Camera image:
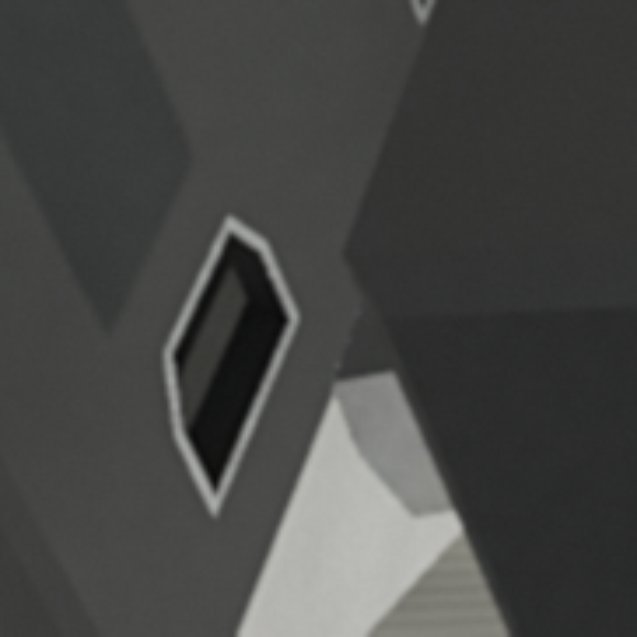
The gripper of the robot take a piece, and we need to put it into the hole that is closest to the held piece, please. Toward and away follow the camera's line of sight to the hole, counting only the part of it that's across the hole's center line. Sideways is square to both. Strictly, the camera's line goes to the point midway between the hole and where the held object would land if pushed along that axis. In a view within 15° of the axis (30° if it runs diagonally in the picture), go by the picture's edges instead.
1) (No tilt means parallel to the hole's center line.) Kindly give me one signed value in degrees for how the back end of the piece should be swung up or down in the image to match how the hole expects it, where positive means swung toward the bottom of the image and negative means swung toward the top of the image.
+7°
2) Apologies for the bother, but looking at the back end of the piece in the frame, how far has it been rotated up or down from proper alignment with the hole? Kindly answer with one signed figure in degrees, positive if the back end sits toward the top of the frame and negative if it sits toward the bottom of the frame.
+7°
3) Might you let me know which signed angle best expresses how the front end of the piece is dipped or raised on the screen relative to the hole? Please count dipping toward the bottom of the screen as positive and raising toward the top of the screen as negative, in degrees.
+7°
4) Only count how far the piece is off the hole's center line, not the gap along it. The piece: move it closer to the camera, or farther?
Farther
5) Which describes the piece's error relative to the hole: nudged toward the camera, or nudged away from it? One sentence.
It's nudged toward the camera.
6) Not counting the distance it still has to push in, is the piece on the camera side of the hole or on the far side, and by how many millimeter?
On the camera side, 0.8 mm.
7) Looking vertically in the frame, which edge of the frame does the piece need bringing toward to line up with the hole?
The top edge
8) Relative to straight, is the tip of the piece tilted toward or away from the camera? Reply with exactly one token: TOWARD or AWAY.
AWAY
